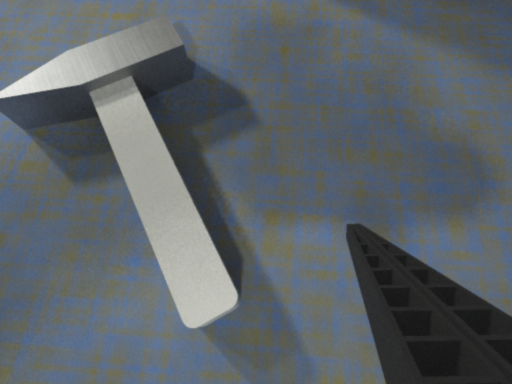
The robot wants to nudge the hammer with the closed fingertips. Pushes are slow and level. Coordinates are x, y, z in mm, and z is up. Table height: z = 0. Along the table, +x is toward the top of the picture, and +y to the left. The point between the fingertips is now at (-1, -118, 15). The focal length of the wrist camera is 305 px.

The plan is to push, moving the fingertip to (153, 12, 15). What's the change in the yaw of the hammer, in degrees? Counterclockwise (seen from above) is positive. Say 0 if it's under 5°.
51

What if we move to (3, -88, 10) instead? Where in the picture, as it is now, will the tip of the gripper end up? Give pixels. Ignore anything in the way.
(292, 225)

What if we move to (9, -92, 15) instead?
(300, 211)

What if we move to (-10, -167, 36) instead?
(484, 237)

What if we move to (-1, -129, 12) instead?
(373, 232)
